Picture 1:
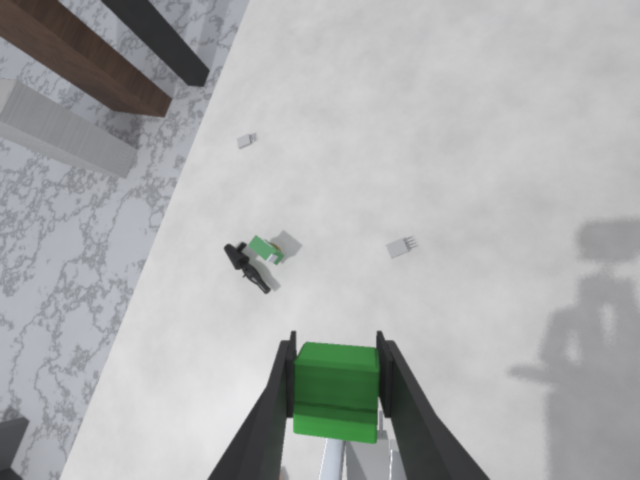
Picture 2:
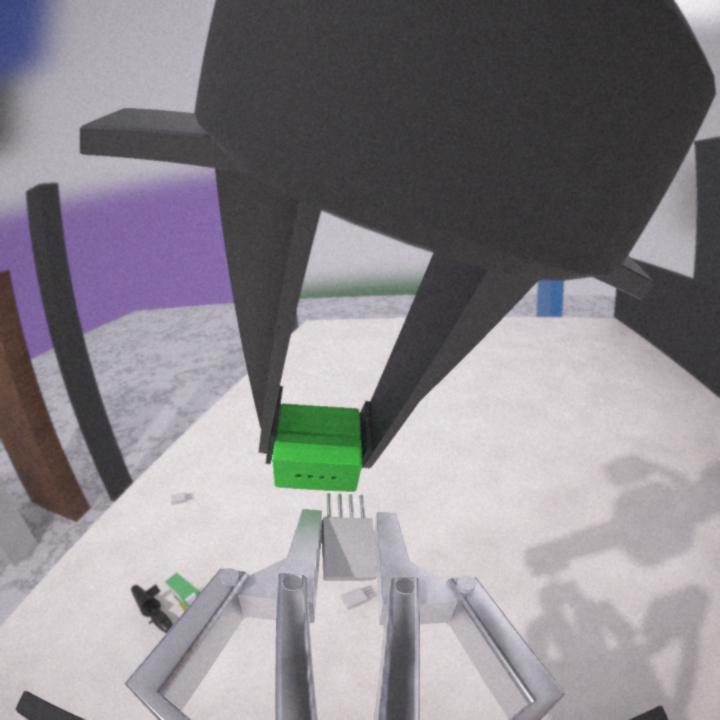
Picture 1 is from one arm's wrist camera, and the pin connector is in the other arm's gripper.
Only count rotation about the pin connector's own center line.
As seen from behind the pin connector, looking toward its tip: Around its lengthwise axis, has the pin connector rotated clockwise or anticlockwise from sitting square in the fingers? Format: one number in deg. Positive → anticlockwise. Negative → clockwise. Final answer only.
-11
